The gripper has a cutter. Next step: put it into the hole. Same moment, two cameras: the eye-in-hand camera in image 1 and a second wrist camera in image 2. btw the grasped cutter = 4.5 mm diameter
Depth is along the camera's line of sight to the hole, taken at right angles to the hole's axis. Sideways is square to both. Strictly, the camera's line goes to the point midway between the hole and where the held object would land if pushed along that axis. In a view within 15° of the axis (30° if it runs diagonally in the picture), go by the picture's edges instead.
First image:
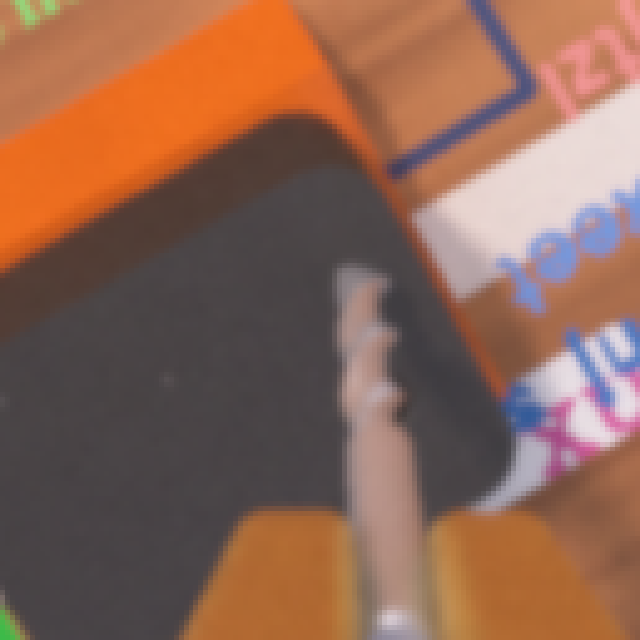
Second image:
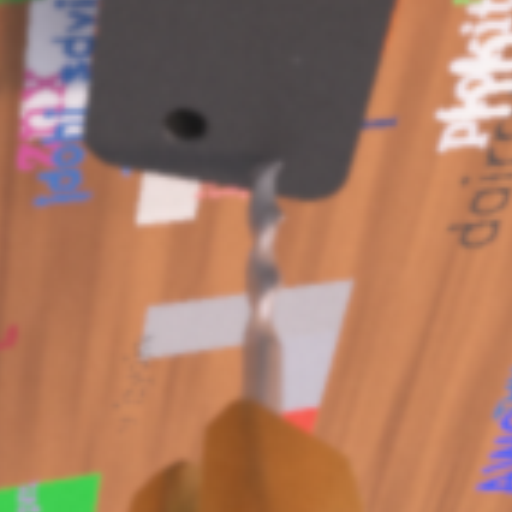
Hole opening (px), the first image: (378, 407)
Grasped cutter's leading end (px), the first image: (362, 279)
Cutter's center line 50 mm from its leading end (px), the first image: (390, 573)
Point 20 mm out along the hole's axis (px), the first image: (427, 505)
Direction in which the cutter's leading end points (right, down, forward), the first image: [0.00, -0.35, 0.94]
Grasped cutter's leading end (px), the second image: (266, 168)
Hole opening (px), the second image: (185, 126)
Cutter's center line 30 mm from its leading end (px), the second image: (262, 338)
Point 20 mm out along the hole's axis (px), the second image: (164, 248)
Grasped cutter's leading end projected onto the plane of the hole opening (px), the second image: (266, 166)
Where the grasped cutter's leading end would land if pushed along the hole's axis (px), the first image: (361, 278)

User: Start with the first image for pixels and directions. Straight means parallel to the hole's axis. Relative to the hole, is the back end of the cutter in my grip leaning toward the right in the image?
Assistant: No

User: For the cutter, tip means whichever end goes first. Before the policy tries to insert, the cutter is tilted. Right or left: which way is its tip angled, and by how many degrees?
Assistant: Right, 8 degrees

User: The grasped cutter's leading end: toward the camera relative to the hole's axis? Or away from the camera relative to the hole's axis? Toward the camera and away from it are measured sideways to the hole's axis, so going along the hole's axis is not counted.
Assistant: Toward

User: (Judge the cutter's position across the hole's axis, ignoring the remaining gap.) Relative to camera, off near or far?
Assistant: Near

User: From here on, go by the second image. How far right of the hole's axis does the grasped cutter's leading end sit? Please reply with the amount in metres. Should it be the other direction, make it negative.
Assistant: 0.0109

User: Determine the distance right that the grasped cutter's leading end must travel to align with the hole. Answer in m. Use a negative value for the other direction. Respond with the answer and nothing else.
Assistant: -0.0109

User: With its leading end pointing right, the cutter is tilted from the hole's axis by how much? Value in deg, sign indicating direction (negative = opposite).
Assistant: -3

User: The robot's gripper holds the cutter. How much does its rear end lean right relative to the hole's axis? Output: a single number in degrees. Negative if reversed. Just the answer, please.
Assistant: 3
